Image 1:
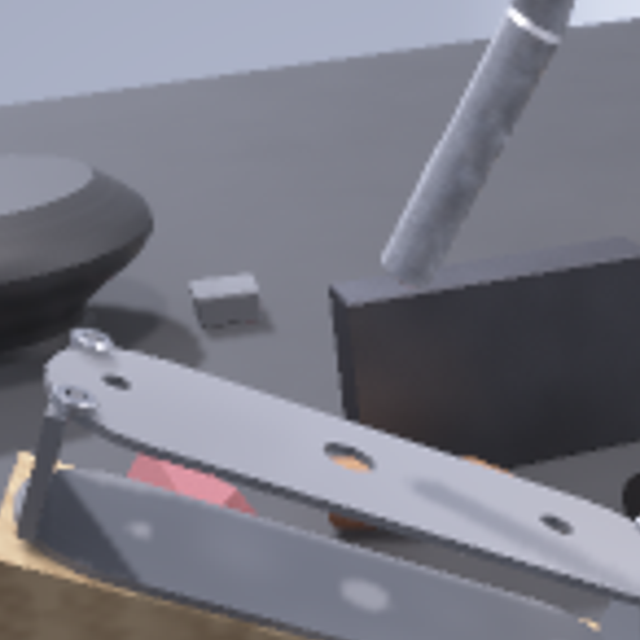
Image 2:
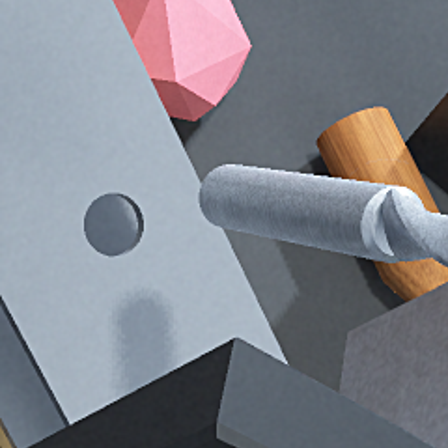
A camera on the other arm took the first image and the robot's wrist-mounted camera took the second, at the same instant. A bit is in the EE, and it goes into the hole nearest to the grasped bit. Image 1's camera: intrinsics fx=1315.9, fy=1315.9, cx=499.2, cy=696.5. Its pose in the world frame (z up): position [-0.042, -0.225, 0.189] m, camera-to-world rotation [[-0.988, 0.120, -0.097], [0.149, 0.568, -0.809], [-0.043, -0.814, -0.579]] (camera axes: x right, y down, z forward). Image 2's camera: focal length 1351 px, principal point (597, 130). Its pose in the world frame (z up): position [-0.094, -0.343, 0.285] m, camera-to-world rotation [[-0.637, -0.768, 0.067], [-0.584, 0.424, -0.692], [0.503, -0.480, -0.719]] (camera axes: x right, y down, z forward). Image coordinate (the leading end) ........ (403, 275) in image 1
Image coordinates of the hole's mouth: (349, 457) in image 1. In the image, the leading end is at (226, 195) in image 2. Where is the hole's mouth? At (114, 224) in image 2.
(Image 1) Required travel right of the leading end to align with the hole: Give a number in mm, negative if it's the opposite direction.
2.4

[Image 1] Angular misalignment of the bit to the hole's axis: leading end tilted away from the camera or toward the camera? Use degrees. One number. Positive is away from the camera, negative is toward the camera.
8

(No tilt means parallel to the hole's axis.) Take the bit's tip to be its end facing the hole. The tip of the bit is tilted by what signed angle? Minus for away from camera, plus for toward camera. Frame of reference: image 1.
-8°
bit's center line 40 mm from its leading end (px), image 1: (526, 40)
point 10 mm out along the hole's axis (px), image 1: (369, 406)
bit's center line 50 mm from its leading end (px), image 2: (434, 231)
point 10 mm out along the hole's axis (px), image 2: (147, 221)
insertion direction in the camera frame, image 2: [-0.73, 0.10, 0.68]
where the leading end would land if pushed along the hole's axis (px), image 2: (110, 209)
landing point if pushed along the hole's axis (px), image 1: (337, 452)
